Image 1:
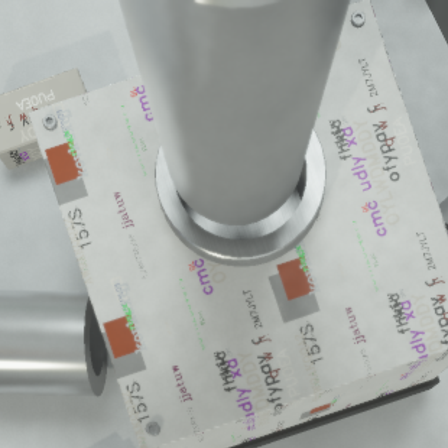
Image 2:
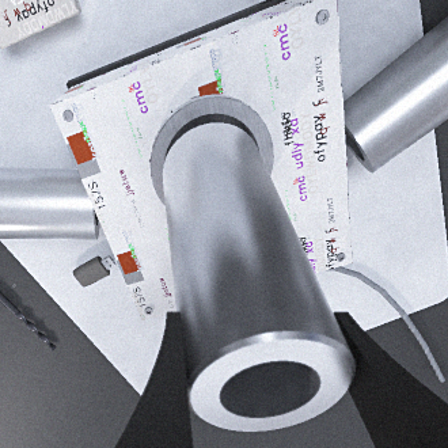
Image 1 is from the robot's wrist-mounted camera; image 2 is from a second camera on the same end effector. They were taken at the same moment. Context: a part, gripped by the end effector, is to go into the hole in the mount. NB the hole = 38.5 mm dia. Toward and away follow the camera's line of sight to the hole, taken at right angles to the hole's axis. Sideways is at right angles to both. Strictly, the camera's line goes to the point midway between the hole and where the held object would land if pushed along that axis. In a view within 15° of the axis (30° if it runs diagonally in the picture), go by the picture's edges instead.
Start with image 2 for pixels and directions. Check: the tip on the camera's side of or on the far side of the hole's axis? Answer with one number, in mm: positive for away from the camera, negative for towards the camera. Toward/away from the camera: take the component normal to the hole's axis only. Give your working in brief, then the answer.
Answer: Image 2: tip at (211, 173), hole at (211, 166)
Image 1: tip at (234, 151), hole at (240, 172)
Let g be the gap along the axis, d the offset away from image 2's camera, and s the offset to the right in image 2
s ≈ -1.0 mm
In image 2 it looks 2.3 mm out along the axis: 0.29 g + 0.96 d + 0.01 s = 2.3
In image 1 it looks 5.1 mm out along the axis: 0.48 g - 0.81 d + 0.33 s = 5.1
Solving: g = 10.2 mm, d = -0.7 mm
Final answer: -0.7
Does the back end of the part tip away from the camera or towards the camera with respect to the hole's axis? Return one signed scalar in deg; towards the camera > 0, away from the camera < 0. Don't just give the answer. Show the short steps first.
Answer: If it were straight, the part would be seen about 18° from end-on
It's seen about 28° from end-on
Its back end leans 28 - 18 = 10° away from the camera, so its tip points towards the camera
Final answer: -10
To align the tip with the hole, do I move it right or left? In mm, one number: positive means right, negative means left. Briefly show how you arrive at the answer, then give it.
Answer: Tip at (211, 173), hole at (211, 166)
Gap along the axis ≈ 10.1 mm
Pushed straight in, it lands at (208, 166)
Its miss has a component of 2.7 px left
Scale that way ≈ 2.58 px/mm
Offset = 2.7 / 2.58 = 1.0 mm
Final answer: 1.0
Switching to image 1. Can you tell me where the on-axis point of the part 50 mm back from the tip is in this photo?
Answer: (234, 53)
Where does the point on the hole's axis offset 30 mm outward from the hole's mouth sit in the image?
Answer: (236, 104)
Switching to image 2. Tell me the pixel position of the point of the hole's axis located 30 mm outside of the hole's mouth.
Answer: (221, 191)
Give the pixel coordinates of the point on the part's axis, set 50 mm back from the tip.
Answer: (232, 253)
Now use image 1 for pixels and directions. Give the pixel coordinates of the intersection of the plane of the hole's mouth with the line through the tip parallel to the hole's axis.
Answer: (236, 172)
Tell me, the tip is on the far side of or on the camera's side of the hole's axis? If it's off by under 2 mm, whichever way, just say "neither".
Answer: neither
